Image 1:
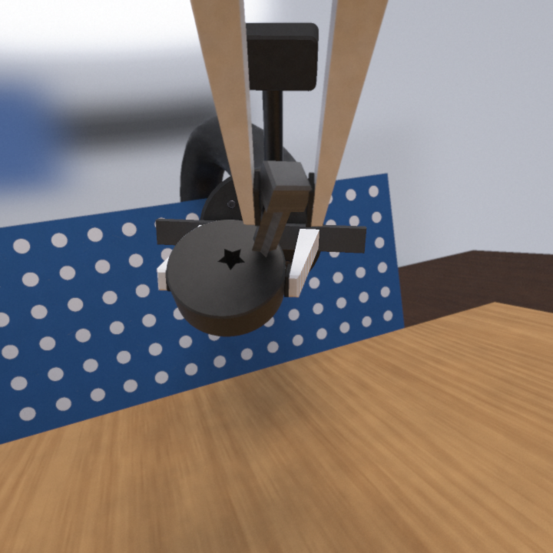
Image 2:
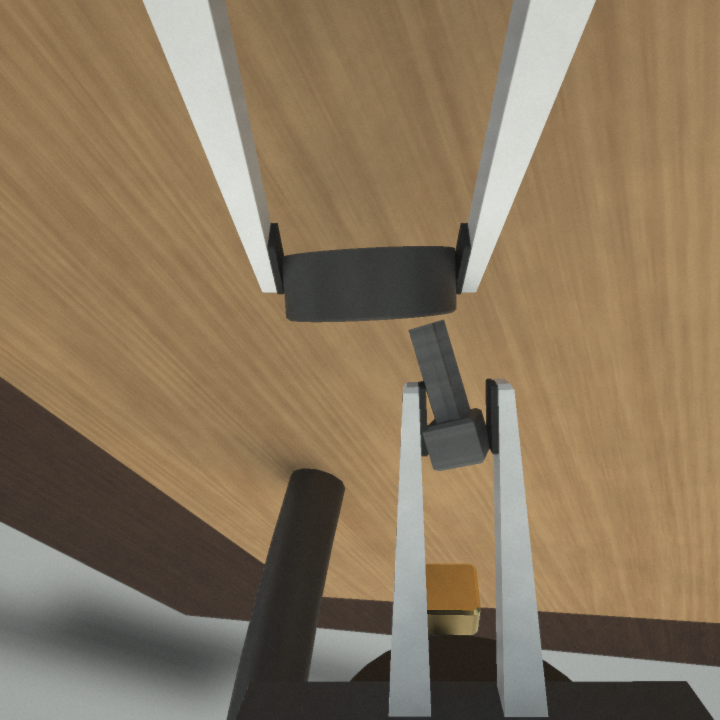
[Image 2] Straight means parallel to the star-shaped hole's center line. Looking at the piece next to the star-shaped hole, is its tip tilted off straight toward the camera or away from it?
Its tip is tilted off away from the camera.

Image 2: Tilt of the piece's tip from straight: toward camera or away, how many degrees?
Away, 5.1°

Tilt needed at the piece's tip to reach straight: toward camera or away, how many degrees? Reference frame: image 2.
Toward, 5.1°

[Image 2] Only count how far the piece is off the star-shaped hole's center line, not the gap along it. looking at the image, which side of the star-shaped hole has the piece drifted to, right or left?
right

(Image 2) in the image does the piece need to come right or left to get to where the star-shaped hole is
left

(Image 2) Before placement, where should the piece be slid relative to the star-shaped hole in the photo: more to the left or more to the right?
It should be slid more to the left.

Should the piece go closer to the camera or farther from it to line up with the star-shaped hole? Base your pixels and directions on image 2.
Farther

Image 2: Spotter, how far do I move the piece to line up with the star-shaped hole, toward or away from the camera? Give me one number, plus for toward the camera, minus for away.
-4 mm

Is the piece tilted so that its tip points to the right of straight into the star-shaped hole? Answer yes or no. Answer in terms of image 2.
no
